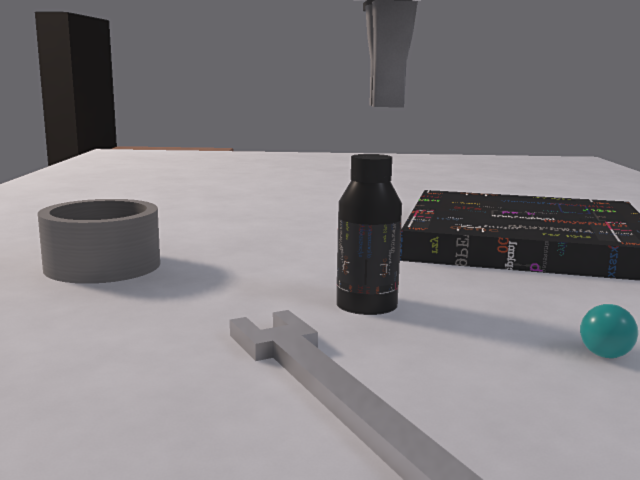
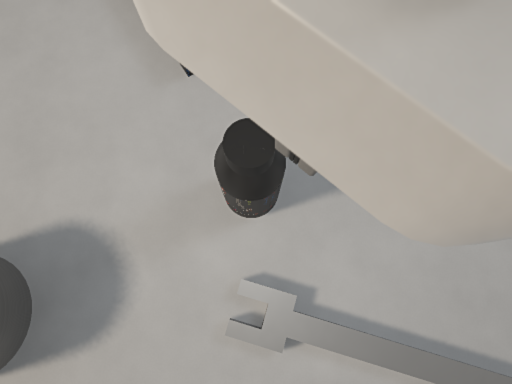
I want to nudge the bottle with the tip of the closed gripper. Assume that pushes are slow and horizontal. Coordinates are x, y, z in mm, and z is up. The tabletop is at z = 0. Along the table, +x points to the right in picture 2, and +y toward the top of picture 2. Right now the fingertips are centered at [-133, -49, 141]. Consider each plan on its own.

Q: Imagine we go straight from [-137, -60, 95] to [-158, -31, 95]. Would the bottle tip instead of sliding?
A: Yes

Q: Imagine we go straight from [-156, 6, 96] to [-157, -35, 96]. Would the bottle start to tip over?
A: Yes.

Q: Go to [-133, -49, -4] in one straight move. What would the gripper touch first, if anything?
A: The bottle
